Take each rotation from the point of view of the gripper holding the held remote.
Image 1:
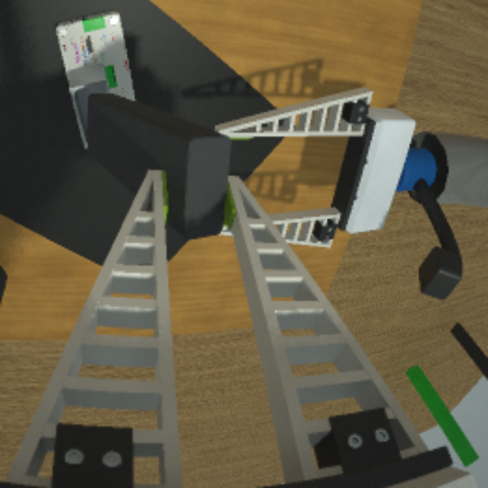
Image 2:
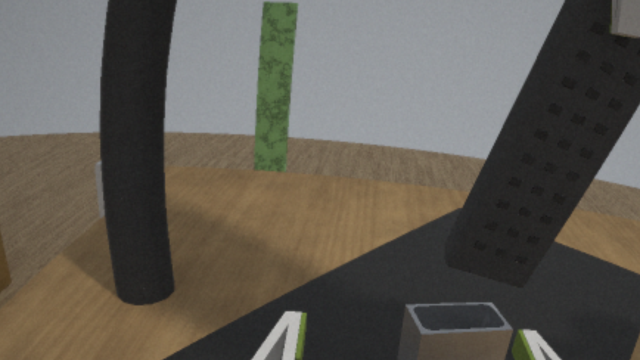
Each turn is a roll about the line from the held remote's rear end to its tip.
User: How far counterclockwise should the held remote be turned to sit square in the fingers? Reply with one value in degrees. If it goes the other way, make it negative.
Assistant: -3
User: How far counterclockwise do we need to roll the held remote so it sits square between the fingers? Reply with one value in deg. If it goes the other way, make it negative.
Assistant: -3
